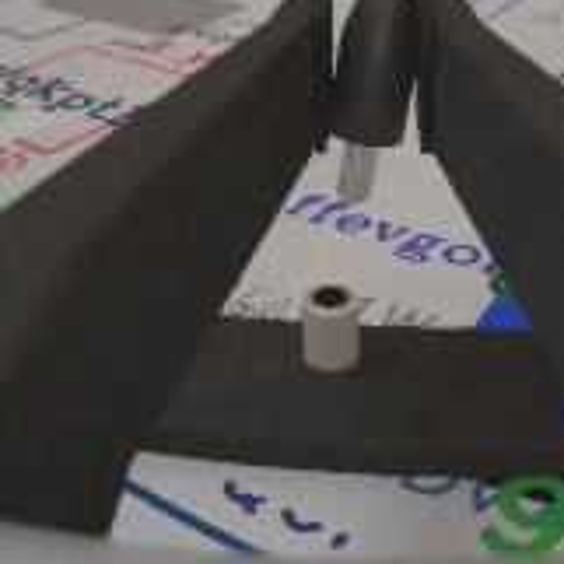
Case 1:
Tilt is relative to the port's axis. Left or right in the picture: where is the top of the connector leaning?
Right
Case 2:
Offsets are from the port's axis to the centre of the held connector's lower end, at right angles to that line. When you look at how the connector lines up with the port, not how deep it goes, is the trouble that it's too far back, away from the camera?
Yes
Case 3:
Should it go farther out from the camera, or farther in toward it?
Farther in toward the camera, 5.3 mm.
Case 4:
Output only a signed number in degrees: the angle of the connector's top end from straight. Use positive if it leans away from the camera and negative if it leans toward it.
7
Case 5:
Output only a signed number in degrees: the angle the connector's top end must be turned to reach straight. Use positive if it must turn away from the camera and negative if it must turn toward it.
-7
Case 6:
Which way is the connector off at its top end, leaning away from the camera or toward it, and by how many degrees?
Away from the camera, 7°
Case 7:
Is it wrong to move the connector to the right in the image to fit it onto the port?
Yes
